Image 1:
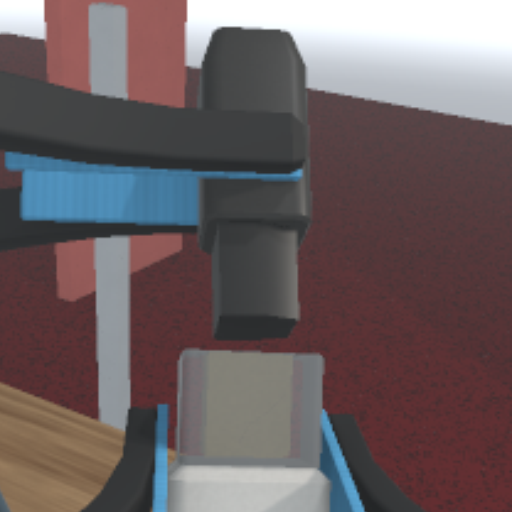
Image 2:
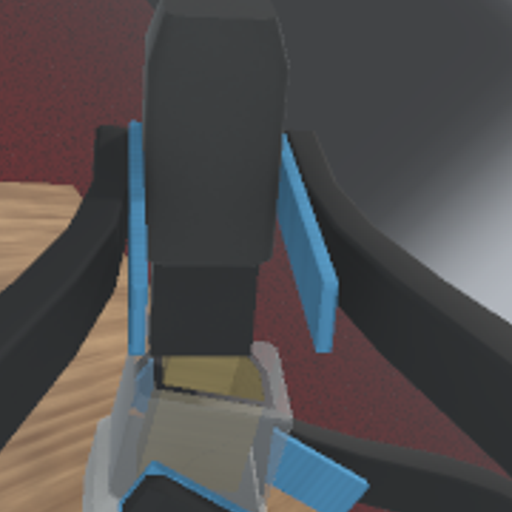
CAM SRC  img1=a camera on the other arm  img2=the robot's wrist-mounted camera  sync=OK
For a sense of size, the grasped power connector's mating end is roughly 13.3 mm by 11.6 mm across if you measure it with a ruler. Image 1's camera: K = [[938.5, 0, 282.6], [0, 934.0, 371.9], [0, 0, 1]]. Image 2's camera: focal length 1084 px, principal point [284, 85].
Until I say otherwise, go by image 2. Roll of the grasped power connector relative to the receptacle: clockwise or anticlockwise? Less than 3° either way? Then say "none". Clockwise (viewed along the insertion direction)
none

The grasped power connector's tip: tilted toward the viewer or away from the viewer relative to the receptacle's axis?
Away

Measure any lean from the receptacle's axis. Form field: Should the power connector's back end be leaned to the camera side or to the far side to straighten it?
The back end should be leaned 4° to the far side.

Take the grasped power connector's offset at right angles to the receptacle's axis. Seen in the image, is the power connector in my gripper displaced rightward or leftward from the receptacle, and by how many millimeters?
Leftward, 3.2 mm

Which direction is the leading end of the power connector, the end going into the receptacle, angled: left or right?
right

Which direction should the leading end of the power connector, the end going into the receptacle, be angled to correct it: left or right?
left

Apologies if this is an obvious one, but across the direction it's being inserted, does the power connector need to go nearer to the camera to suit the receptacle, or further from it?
nearer

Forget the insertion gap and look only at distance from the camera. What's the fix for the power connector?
Move it toward the camera.
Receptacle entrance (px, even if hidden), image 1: [247, 355]
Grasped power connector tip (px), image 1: [255, 329]
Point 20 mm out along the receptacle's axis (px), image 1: [251, 219]
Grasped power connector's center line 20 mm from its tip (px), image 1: [252, 204]
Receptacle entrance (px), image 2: [211, 367]
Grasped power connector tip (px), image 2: [197, 333]
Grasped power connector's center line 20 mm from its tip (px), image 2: [206, 199]
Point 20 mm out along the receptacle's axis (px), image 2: [250, 236]
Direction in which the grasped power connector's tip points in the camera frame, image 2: [-0.08, 0.94, 0.33]
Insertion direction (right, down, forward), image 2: [-0.27, 0.92, 0.27]
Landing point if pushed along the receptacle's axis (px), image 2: [190, 358]
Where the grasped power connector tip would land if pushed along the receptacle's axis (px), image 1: [254, 356]

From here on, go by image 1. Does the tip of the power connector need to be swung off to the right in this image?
No.

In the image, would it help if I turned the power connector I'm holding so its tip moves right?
No
